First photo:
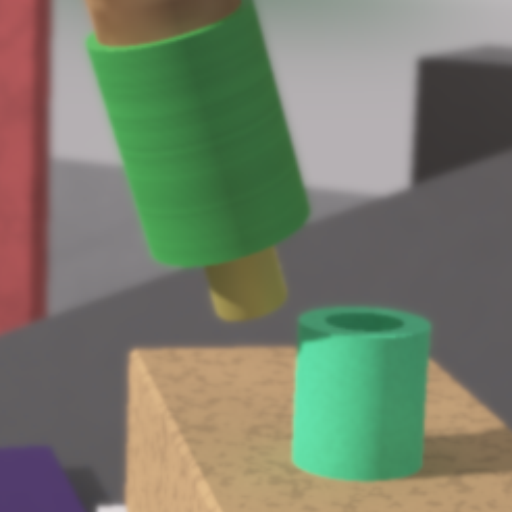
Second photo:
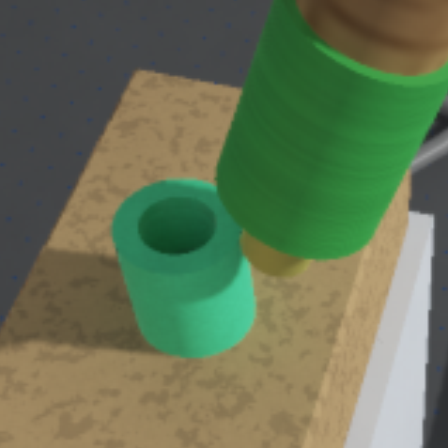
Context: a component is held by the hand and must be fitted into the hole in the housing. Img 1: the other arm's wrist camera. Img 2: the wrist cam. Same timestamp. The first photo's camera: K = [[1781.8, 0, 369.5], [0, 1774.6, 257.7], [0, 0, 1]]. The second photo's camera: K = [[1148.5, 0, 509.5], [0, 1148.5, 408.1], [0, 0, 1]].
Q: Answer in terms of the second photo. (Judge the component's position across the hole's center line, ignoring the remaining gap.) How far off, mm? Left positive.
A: -10 mm
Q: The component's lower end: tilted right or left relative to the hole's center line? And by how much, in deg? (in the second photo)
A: Left, 20 degrees
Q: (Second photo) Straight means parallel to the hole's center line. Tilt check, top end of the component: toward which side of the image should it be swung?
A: Left
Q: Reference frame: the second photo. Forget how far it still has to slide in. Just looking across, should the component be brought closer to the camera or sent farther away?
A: farther away
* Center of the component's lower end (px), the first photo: (252, 304)
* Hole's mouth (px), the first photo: (364, 321)
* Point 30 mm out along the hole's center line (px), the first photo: (379, 44)
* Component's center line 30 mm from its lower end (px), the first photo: (176, 43)
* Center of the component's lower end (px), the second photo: (275, 251)
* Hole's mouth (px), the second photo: (177, 225)
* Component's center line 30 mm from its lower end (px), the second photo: (365, 38)
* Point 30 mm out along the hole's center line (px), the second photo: (127, 2)
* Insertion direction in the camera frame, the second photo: [-0.09, 0.54, 0.84]
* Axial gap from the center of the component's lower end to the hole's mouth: 1 mm
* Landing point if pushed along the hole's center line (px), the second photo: (276, 259)
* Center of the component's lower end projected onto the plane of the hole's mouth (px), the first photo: (252, 318)
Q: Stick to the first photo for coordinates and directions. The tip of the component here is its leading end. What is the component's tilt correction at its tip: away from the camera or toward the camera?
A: The tip needs 12° toward the camera.
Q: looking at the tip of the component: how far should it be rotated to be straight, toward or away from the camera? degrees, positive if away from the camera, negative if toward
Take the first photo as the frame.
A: -12°
